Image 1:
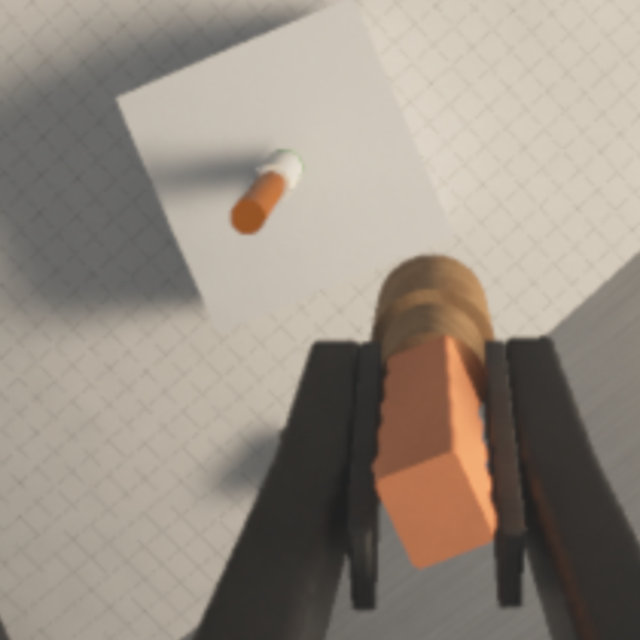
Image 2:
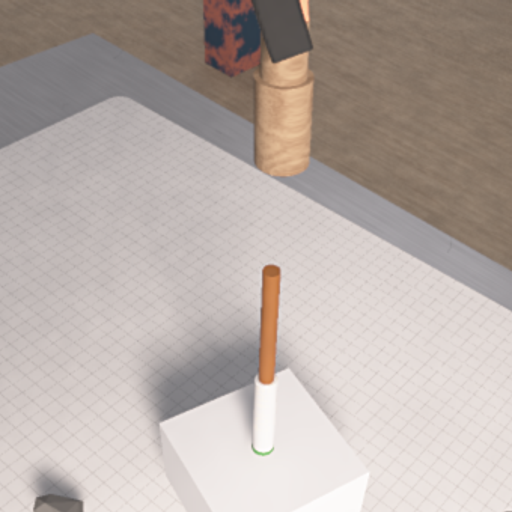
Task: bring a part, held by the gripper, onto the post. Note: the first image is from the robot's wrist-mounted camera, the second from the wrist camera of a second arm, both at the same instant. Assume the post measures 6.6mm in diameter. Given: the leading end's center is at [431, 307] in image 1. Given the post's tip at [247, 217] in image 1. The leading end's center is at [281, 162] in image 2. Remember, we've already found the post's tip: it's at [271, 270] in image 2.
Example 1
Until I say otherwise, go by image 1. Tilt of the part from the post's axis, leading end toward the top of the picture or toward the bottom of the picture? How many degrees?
Up, 1 degree
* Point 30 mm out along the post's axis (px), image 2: [275, 200]
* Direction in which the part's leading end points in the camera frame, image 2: [-0.05, 0.71, 0.71]
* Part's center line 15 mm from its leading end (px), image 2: [283, 108]
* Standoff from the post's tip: 65 mm
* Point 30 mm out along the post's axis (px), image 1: [230, 240]
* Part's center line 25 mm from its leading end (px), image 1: [432, 355]
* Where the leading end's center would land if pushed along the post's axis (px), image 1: [412, 237]

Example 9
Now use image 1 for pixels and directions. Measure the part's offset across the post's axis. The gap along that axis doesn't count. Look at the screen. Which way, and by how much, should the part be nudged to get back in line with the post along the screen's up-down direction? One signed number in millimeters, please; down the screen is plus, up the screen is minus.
-4 mm
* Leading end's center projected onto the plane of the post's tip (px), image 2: [272, 333]

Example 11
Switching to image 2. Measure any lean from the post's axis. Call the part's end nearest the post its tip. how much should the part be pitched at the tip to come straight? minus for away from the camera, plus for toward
-3°

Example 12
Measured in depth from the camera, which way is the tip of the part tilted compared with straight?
Toward the camera

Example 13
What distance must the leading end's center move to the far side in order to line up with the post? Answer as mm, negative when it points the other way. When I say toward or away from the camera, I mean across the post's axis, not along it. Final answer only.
+30

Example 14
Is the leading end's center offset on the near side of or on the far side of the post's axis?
Near side
